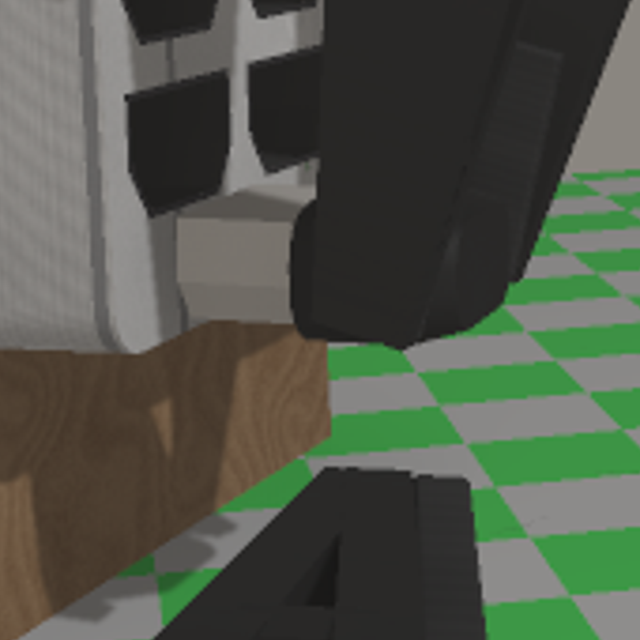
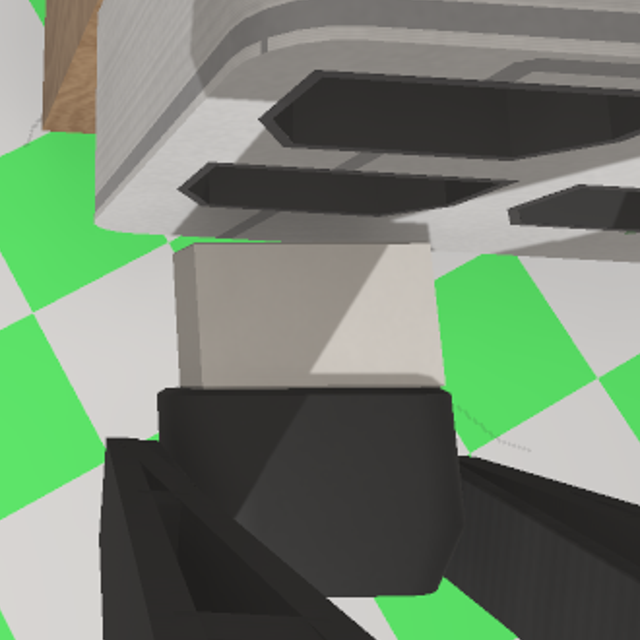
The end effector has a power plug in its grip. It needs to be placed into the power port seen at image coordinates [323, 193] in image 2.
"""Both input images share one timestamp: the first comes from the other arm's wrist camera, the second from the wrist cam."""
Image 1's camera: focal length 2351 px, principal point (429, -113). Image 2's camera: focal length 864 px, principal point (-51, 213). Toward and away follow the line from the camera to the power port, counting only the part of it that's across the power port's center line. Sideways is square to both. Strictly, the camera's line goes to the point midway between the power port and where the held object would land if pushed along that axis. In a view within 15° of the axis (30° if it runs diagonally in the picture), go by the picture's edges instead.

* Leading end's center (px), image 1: (216, 251)
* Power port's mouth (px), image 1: (181, 143)
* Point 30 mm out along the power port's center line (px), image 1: (419, 144)
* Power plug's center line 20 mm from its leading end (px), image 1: (376, 259)
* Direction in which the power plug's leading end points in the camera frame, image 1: [-0.95, 0.00, 0.31]
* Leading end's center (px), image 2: (286, 250)
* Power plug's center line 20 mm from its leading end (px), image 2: (302, 446)
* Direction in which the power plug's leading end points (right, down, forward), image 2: [-0.01, -0.98, 0.19]
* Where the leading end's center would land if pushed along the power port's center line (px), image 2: (285, 224)
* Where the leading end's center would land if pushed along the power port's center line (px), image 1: (194, 250)
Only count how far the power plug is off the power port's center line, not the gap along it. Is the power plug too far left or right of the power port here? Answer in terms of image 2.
left
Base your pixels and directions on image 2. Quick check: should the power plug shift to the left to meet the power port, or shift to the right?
It should shift to the right.
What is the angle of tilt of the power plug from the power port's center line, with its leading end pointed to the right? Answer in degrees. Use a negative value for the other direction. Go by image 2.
-2
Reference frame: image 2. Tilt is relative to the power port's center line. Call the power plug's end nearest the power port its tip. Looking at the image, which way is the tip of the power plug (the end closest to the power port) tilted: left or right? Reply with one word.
left
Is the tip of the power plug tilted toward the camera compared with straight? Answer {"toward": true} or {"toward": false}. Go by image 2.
{"toward": true}
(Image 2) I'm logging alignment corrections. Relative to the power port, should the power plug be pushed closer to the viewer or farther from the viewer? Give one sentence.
It should be pushed closer to the viewer.
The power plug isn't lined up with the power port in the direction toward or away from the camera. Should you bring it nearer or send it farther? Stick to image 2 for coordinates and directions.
Nearer
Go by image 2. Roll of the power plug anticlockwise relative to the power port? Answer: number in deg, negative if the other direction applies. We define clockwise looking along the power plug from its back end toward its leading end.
0
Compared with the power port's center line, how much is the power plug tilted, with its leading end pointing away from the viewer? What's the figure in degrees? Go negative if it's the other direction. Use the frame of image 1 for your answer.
-4
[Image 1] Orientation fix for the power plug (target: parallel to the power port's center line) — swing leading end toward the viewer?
No
